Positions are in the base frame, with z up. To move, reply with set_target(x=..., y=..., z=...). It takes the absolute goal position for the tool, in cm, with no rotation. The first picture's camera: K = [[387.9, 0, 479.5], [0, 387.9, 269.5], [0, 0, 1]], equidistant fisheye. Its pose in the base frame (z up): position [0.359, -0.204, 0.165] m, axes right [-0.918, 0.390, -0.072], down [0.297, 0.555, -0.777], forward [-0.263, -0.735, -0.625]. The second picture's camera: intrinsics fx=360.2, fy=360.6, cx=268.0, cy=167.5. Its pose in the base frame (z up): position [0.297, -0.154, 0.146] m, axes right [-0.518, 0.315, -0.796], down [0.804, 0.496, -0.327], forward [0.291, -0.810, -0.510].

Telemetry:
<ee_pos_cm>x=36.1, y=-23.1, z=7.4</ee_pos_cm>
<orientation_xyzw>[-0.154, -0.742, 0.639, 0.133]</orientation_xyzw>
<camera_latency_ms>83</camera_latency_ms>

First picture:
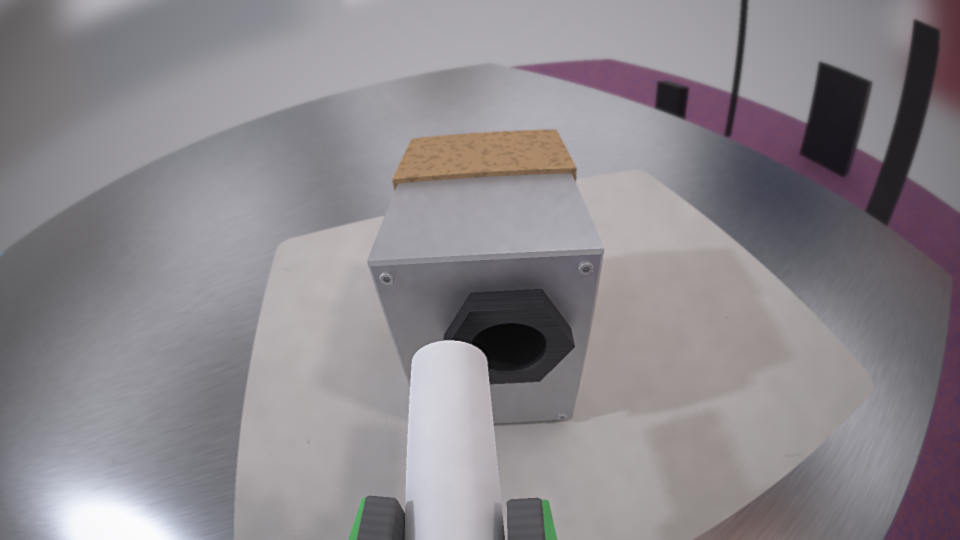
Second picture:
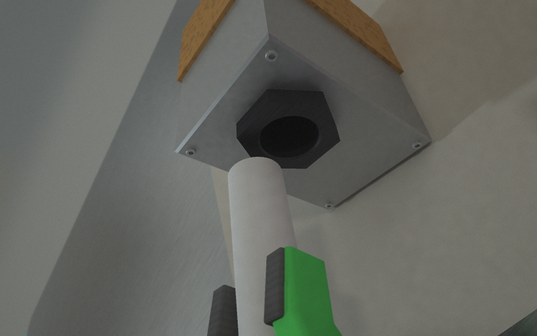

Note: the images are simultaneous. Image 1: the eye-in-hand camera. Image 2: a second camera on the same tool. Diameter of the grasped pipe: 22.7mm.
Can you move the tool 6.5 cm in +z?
set_target(x=36.1, y=-23.1, z=13.9)
